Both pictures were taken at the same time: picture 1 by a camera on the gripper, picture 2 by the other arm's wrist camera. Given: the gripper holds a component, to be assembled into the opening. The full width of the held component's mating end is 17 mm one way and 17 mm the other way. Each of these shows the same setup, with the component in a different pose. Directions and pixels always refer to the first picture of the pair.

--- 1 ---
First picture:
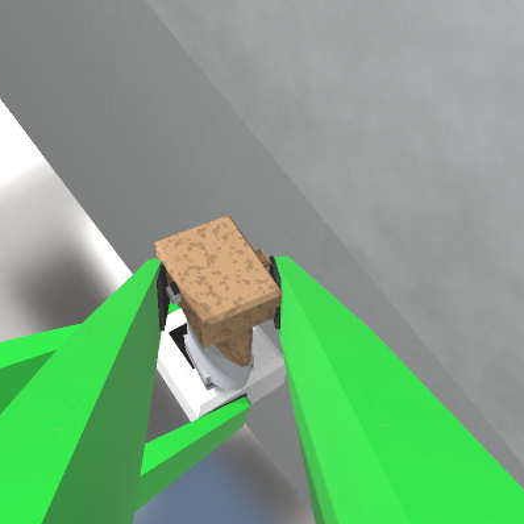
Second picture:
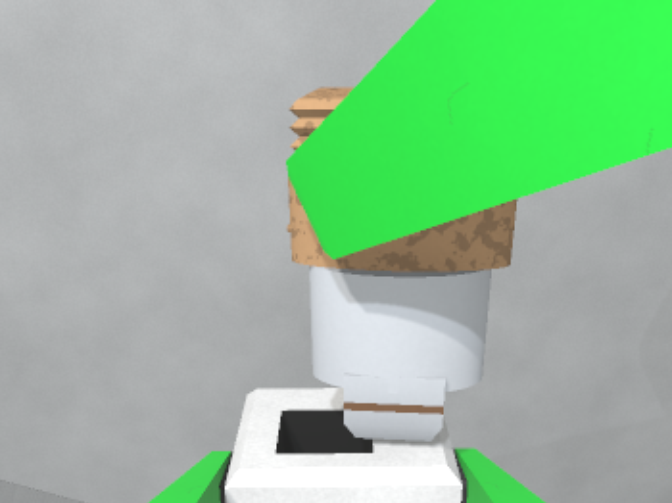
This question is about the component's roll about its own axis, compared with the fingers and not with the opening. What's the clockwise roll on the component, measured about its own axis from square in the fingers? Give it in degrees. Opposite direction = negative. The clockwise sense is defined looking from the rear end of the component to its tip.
-25.1
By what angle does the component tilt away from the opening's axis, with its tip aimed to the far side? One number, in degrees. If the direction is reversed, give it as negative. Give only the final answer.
0.0
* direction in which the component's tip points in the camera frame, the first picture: [0.02, 0.63, 0.78]

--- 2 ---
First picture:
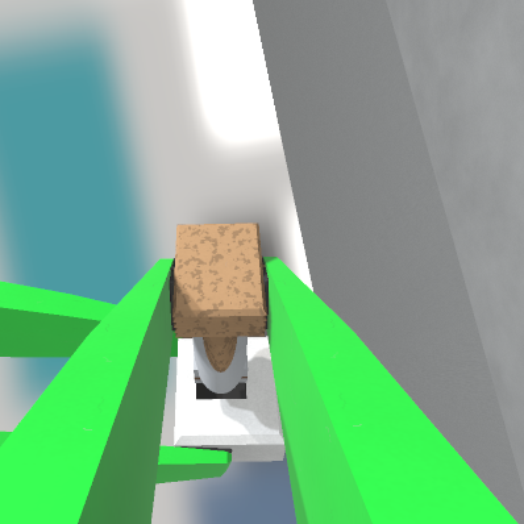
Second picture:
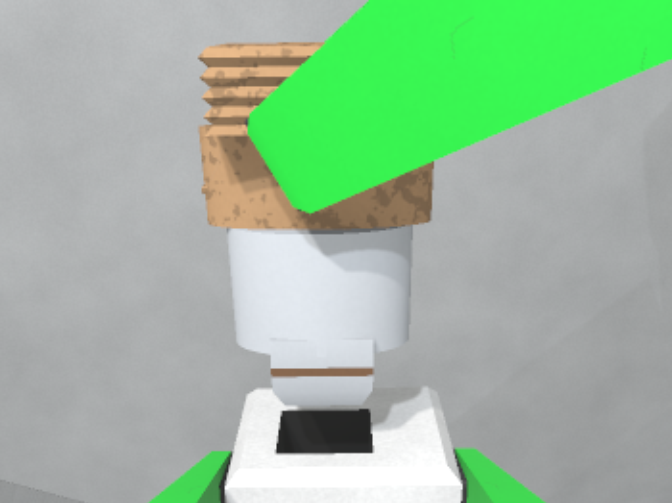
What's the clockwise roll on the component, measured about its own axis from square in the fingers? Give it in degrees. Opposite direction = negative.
0.0
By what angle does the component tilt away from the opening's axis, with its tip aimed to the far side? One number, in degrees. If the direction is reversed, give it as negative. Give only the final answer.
0.0
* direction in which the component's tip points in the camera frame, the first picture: [0.02, 0.63, 0.78]

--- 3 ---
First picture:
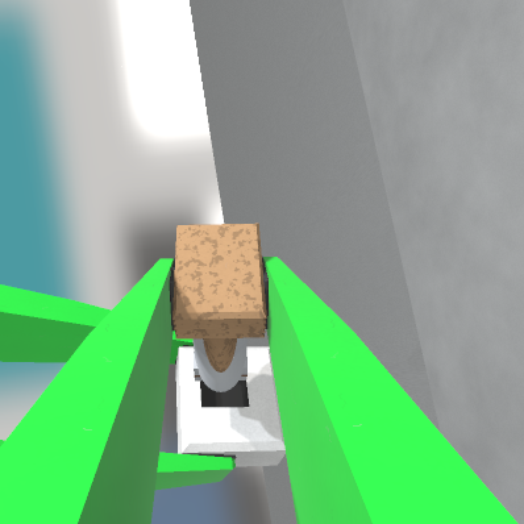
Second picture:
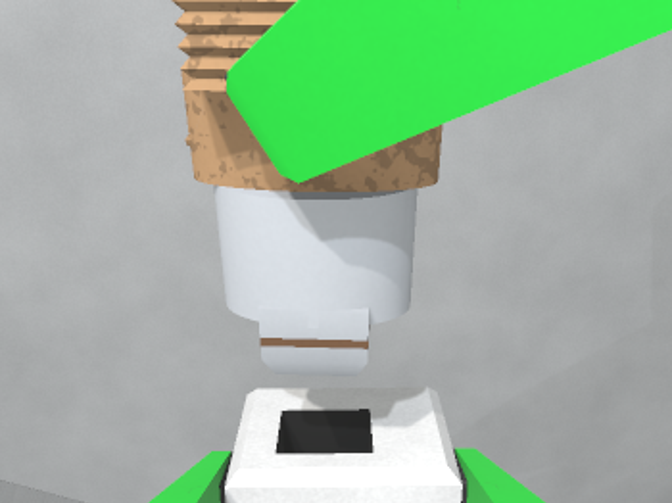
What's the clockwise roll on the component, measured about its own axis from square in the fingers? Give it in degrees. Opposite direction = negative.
0.1
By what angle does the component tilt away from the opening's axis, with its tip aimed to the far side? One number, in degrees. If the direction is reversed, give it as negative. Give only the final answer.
3.7
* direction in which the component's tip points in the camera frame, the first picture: [0.02, 0.61, 0.79]

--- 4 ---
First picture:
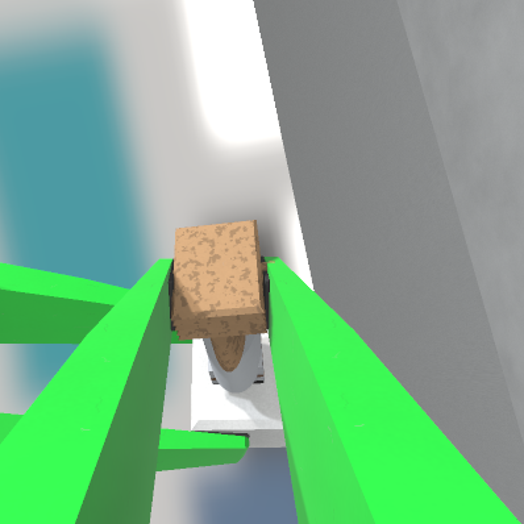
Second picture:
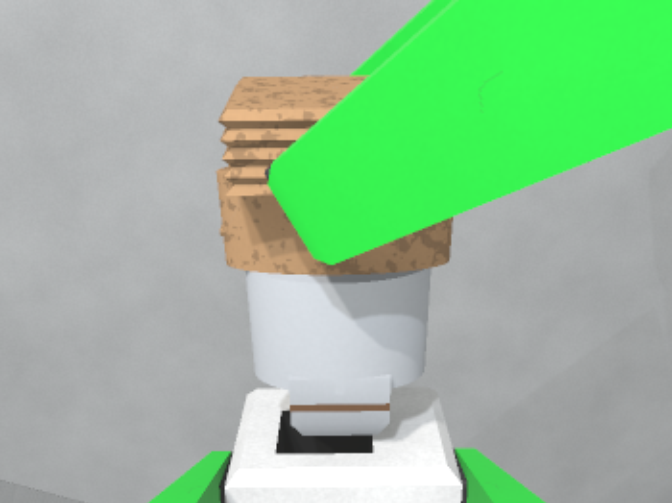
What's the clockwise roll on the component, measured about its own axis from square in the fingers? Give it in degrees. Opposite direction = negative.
0.0
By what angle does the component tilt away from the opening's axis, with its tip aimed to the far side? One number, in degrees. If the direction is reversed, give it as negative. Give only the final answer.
0.5
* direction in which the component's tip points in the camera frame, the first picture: [0.15, 0.62, 0.77]
